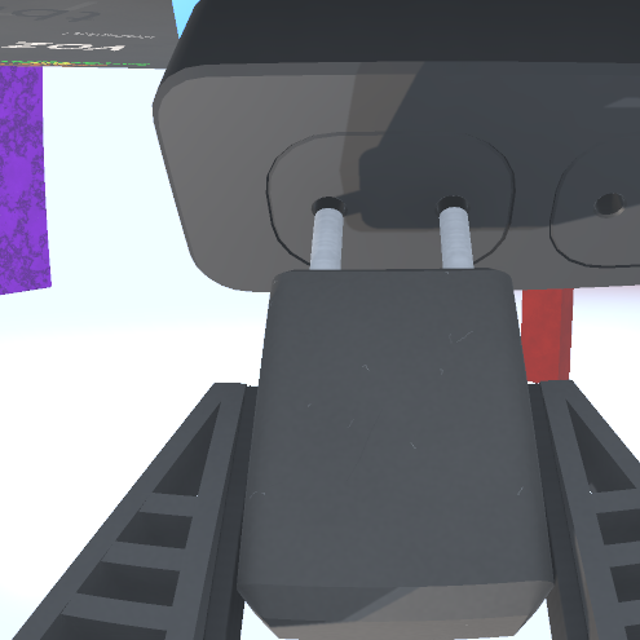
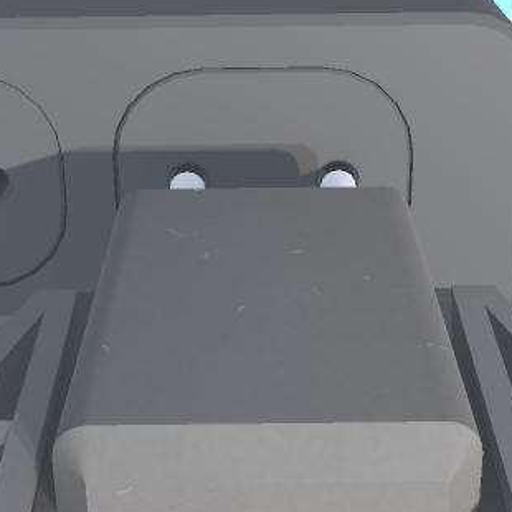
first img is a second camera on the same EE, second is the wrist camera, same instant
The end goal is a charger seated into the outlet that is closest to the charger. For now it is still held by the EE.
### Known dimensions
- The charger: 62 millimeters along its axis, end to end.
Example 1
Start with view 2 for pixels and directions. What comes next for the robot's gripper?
It's lined up and straight, so slide it straight in.
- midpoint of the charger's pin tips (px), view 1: (391, 215)
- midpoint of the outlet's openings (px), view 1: (390, 209)
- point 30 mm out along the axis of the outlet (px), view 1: (391, 375)
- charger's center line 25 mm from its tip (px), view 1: (392, 351)
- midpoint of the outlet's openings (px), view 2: (263, 180)
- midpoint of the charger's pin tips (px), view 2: (262, 185)
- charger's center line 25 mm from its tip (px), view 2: (264, 285)
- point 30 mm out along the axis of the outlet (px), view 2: (265, 302)
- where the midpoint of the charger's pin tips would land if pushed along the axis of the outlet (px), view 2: (262, 180)
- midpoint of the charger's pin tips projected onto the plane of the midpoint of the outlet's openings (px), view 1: (391, 209)
